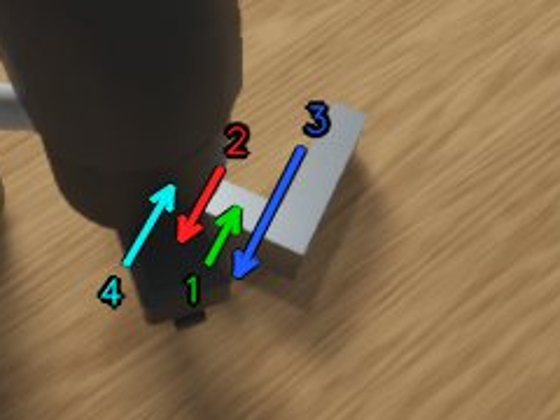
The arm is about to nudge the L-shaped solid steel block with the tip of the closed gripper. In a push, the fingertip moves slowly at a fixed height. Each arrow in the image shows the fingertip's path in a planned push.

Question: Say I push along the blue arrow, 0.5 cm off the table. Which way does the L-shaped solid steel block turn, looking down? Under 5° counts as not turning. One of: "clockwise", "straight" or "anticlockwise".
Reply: straight
